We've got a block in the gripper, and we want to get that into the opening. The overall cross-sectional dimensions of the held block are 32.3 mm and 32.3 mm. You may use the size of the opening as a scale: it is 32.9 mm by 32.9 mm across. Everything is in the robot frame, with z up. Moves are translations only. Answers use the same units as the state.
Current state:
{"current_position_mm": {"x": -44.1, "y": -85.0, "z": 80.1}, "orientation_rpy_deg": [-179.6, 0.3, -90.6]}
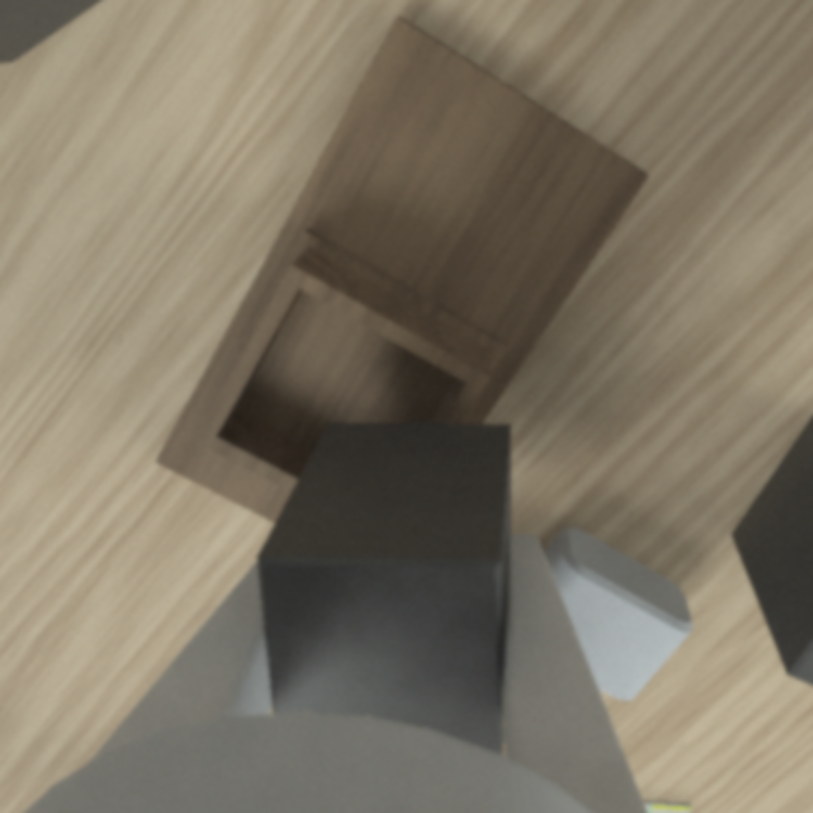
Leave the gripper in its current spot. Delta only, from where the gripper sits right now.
{"x": 0.0, "y": 0.0, "z": 0.0}
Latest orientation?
[-179.6, 0.3, -90.6]
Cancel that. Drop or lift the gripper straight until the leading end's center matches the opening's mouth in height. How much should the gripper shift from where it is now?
{"x": 0.0, "y": 0.0, "z": -0.7}
